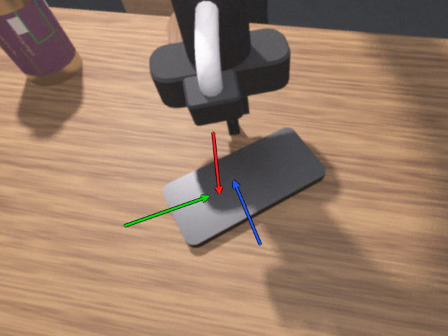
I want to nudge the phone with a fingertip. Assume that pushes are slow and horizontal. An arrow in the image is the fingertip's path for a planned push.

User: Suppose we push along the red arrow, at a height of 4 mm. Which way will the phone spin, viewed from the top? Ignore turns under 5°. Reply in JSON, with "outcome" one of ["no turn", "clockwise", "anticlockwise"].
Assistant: {"outcome": "anticlockwise"}
